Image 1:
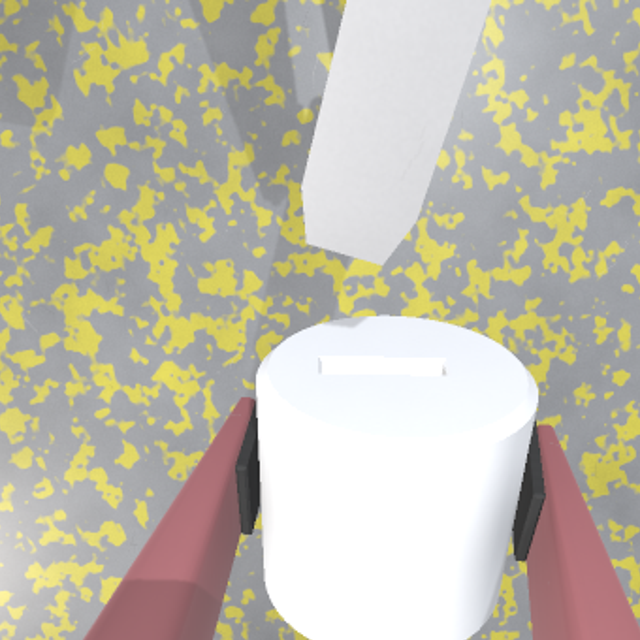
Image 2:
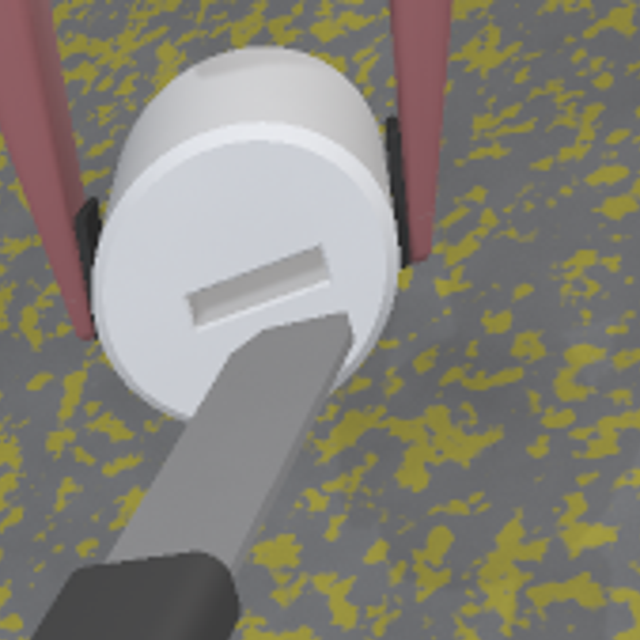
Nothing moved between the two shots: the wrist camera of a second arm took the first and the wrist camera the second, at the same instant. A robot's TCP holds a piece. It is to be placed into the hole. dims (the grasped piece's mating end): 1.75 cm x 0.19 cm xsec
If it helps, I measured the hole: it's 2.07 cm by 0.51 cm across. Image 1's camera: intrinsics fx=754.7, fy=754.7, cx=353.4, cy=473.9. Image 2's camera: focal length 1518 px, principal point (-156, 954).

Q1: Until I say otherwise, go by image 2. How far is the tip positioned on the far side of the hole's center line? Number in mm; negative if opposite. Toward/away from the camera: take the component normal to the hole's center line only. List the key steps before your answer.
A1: Image 2: tip at (304, 323), hole at (256, 289)
Image 1: tip at (344, 253), hole at (384, 365)
Let g be the gap along the axis, d the offset away from image 2's camera, and s the offset to the right in image 2
s ≈ 7.0 mm
In image 2 it looks 5.0 mm out along the axis: 0.34 g + 0.94 d - 0.04 s = 5.0
In image 1 it looks 16.5 mm out along the axis: 0.89 g + 0.45 d + 0.07 s = 16.5
Solving: g = 18.5 mm, d = -1.1 mm
Answer: -1.1
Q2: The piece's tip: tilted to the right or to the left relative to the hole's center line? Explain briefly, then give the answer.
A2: Tip at (304, 323)
50 mm back along its center line: (208, 496)
If it were straight, that would be at (309, 481)
The difference has a component of 101.7 px to the left
At about 8.35 px/mm, that's 101.7 / 8.35 = 12.2 mm
Its rear end leans asin(12.2 / 50) = 14° that way, so its tip points to the right
Answer: right
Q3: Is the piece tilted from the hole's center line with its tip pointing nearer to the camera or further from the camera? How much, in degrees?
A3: nearer, 2 degrees
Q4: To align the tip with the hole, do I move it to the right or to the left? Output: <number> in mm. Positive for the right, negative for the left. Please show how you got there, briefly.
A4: Tip at (304, 323), hole at (256, 289)
Gap along the axis ≈ 18.5 mm
Pushed straight in, it lands at (303, 276)
Its miss has a component of 47.1 px to the right
Scale that way ≈ 6.74 px/mm
Offset = 47.1 / 6.74 = 7.0 mm
Answer: -7.0
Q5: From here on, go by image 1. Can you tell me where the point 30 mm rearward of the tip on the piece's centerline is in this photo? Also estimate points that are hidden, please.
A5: (407, 36)
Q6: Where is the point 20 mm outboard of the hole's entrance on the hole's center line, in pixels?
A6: (391, 246)
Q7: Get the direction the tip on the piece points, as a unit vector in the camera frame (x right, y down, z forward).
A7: [-0.28, 0.77, 0.57]
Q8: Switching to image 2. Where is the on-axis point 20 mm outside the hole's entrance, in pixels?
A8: (255, 340)
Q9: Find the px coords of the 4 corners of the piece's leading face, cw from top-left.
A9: (263, 329), (346, 311), (347, 317), (265, 335)
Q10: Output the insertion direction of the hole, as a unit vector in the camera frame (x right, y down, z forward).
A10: [0.20, -0.68, 0.70]
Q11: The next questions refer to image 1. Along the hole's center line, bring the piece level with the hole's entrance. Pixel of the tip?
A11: (341, 363)
